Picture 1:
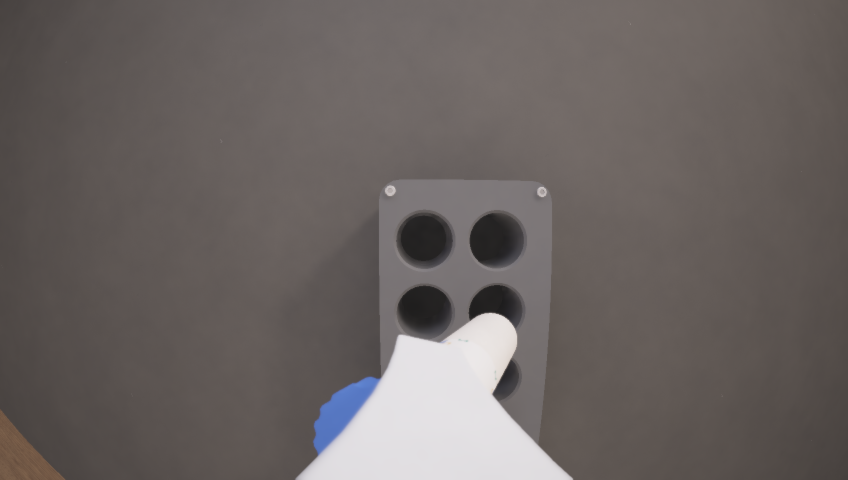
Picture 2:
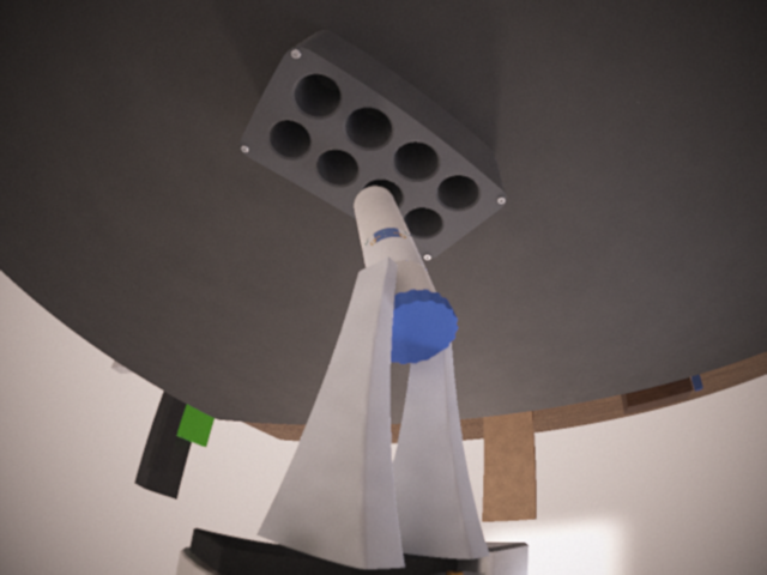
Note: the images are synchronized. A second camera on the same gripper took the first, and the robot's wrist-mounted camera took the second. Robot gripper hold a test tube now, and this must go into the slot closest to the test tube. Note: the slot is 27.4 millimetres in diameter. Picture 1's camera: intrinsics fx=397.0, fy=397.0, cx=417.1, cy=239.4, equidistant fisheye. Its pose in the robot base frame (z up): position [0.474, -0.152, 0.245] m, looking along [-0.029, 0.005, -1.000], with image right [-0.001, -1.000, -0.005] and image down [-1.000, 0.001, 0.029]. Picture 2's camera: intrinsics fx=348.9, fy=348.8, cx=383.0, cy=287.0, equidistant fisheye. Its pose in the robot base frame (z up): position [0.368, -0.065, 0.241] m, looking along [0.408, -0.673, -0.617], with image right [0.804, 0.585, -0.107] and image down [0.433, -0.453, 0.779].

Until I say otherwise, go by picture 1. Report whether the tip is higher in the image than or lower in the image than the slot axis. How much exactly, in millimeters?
Lower, 8 mm
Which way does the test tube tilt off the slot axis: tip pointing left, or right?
Right
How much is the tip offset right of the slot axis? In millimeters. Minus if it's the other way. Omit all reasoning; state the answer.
-6
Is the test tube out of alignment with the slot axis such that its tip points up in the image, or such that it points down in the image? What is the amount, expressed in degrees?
Down, 3°
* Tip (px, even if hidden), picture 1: (490, 339)
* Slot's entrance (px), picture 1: (496, 312)
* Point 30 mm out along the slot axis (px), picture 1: (509, 327)
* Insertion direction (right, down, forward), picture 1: [0.00, -0.03, 1.00]
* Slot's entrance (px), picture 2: (381, 196)
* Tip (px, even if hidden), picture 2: (374, 204)
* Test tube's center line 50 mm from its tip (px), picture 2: (387, 245)
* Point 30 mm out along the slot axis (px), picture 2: (376, 226)
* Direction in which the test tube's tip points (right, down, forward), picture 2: [-0.15, -0.59, 0.79]
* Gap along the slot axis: 21 mm
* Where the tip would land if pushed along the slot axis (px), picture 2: (378, 184)
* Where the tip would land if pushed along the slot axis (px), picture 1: (483, 327)
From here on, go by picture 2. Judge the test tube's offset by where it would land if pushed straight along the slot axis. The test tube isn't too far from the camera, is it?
No, it isn't.
